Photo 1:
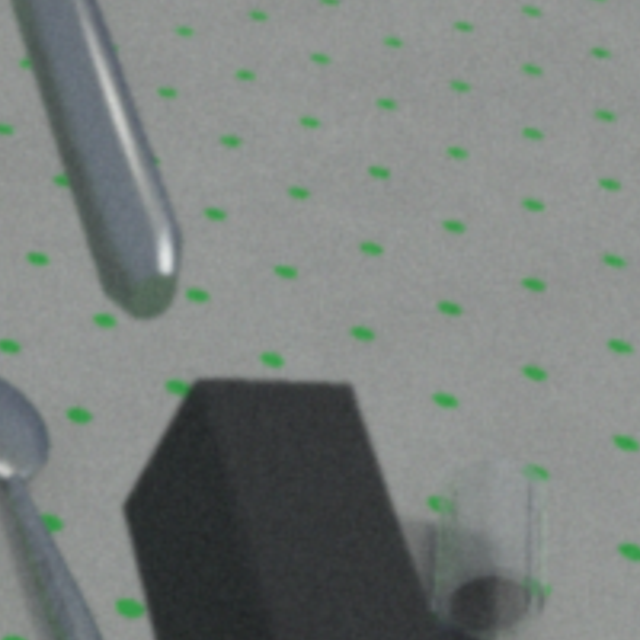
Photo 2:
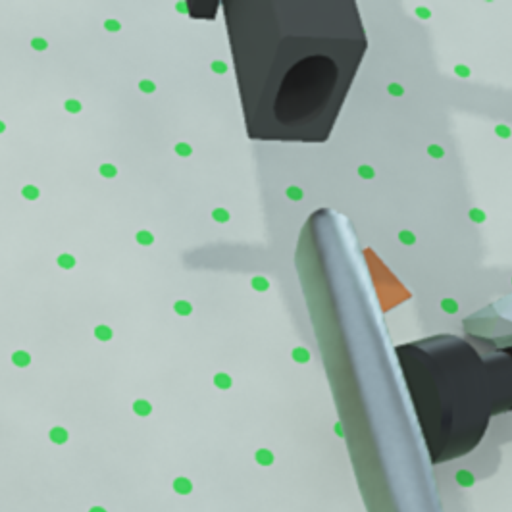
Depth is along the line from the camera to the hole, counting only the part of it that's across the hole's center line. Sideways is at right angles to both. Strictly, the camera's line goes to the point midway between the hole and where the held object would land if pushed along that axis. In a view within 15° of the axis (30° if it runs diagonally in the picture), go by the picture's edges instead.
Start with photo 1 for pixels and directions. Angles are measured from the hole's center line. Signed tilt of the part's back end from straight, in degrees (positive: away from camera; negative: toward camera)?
-2°
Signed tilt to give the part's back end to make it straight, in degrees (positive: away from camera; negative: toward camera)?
+2°
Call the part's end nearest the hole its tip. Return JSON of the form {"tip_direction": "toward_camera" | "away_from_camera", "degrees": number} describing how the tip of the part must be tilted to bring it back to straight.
{"tip_direction": "toward_camera", "degrees": 2}
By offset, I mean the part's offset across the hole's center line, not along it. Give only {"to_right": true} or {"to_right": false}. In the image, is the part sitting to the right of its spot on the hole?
{"to_right": false}
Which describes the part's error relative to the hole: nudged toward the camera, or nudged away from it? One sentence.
It's nudged away from the camera.
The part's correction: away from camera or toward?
Toward the camera.
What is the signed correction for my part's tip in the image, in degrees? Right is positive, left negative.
-2°
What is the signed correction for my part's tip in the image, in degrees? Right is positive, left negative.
-2°
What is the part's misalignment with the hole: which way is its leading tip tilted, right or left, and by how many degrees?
Right, 2 degrees
